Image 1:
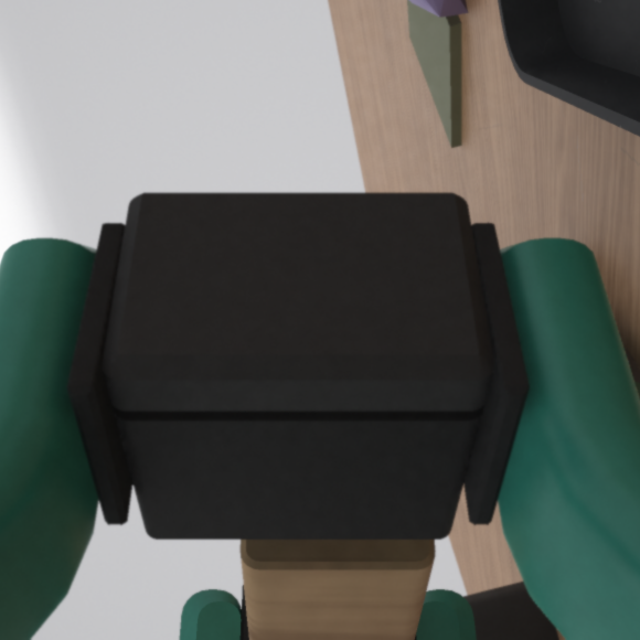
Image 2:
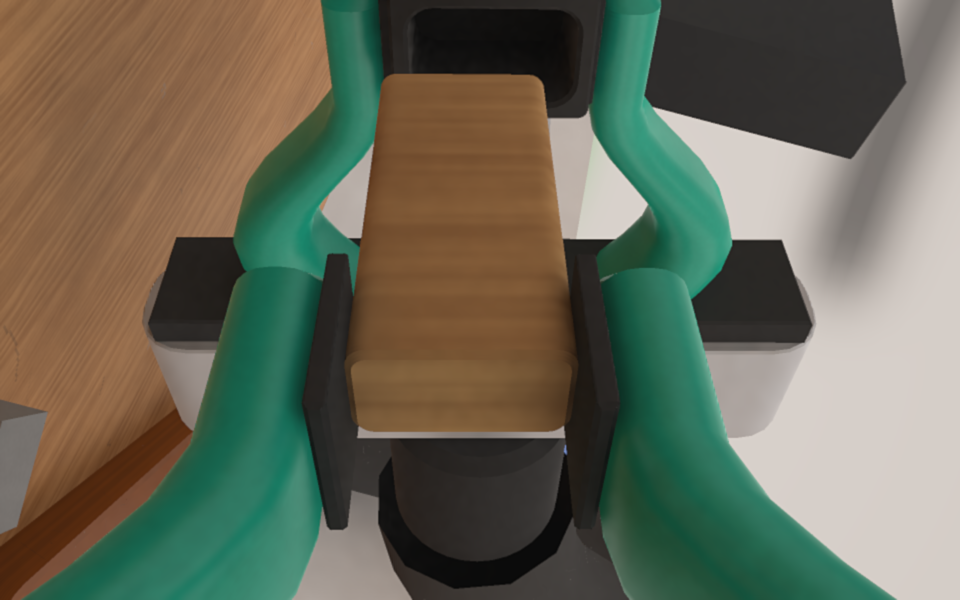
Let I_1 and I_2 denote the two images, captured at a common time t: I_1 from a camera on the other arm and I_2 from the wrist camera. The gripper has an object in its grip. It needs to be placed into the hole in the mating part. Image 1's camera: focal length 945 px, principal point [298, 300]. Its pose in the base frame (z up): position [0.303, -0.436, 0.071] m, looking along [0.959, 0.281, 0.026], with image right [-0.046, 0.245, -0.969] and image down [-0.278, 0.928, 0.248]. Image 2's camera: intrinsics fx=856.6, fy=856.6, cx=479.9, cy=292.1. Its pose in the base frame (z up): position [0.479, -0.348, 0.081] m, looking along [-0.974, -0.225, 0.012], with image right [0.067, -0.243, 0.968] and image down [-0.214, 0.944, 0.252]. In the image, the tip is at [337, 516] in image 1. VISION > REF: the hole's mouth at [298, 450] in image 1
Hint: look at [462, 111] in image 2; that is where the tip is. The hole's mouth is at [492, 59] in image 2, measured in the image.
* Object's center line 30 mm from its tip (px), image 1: [329, 633]
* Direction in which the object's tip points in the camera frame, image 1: [0.00, -0.65, -0.76]
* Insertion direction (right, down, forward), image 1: [0.00, -0.65, -0.76]
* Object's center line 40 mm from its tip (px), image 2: [461, 369]
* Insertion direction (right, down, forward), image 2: [-0.01, -0.70, 0.72]
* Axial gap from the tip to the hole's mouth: 10 mm
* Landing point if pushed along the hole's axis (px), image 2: [462, 66]
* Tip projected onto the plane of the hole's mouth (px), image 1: [340, 460]

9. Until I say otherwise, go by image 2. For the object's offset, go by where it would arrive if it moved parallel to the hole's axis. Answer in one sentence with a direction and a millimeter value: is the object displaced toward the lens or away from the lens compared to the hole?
It is displaced 1 mm away from the lens.

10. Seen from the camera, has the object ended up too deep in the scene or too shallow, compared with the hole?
Too deep

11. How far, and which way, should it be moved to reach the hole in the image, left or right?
4 mm right

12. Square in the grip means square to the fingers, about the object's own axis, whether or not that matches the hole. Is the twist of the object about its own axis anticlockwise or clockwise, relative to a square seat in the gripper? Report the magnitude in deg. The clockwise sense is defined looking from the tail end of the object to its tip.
0°

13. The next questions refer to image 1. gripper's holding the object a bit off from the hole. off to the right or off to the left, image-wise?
to the right

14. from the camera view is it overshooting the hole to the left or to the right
to the right

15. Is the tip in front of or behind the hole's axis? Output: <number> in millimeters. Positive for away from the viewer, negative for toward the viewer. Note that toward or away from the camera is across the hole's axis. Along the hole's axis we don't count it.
-1

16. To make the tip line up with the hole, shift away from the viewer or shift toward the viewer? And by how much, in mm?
Away, 1 mm
